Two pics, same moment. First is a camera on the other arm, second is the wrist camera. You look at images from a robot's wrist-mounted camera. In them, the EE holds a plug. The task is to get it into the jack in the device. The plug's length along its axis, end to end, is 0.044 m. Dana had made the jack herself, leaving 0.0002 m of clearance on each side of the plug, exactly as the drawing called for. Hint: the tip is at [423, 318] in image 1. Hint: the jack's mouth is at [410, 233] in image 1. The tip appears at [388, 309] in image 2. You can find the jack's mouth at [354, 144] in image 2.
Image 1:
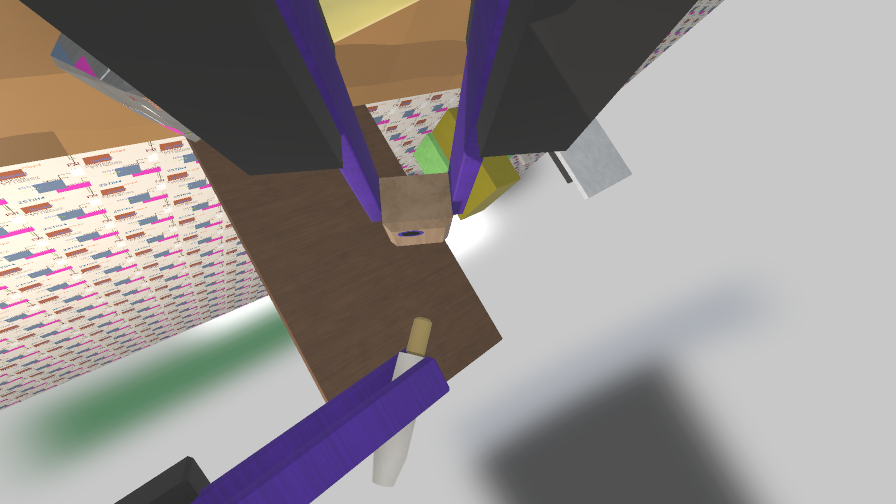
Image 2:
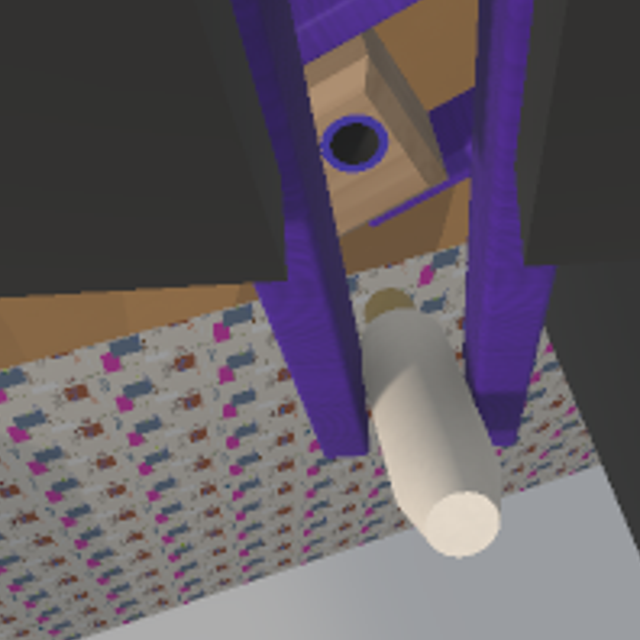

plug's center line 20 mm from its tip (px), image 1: [406, 387]
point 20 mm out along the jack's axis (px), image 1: [416, 299]
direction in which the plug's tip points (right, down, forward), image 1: [0.22, -0.92, 0.31]
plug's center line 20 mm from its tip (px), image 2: [416, 390]
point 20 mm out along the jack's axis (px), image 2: [385, 257]
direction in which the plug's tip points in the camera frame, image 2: [-0.23, -0.53, 0.81]
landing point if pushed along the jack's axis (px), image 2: [349, 159]
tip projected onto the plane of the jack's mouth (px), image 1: [415, 234]
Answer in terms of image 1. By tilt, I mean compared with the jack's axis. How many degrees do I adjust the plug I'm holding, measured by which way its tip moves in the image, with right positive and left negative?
-19°
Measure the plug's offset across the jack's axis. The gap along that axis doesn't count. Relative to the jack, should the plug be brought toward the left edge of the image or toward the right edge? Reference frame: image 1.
It should be brought toward the left edge.
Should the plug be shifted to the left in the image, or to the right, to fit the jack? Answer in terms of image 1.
It should be shifted to the left.
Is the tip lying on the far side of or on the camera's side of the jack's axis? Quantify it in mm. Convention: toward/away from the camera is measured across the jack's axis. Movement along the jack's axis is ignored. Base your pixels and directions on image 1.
1.6 mm to the far side
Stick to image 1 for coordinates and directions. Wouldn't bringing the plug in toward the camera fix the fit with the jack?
Yes
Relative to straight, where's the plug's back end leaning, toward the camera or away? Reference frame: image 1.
It's leaning toward the camera.
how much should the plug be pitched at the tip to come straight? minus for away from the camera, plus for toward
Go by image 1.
+8°
